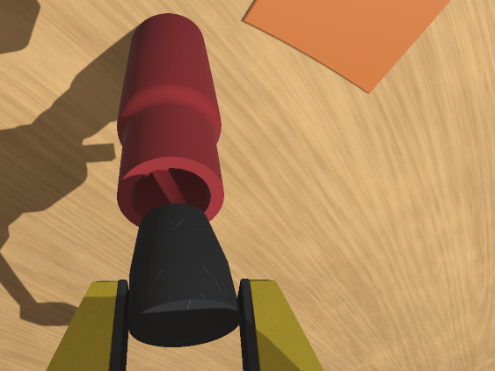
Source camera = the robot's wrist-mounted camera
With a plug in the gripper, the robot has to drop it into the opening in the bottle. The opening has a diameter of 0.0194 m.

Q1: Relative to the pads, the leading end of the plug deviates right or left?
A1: Left
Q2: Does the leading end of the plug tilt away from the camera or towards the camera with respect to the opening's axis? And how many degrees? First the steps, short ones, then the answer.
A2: If it were straight, the plug would be seen about 48° from end-on
It's seen about 52° from end-on
Its tail end leans 52 - 48 = 4° away from the camera, so its leading end points towards the camera
=> 4° towards
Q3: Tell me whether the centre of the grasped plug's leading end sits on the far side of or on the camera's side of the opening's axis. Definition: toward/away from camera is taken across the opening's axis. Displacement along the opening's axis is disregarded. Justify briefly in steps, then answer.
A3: Leading end at (173, 226), opening at (170, 198)
Gap along the axis ≈ 15.0 mm
Pushed straight in, it lands at (172, 178)
Its miss has a component of 20.2 px towards the camera
Scale that way ≈ 3.11 px/mm
Offset = 20.2 / 3.11 = 6.5 mm
=> Camera's side
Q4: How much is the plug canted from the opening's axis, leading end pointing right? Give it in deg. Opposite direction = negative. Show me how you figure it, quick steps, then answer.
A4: Leading end at (173, 226)
20 mm back along its center line: (184, 314)
If it were straight, that would be at (176, 310)
The difference has a component of 7.8 px right
At about 5.63 px/mm, that's 7.8 / 5.63 = 1.4 mm
Its tail end leans asin(1.4 / 20) = 4° that way, so its leading end points left
=> -4
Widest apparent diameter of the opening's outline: 80 px
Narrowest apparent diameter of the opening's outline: 57 px
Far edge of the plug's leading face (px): (174, 246)
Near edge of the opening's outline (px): (169, 168)
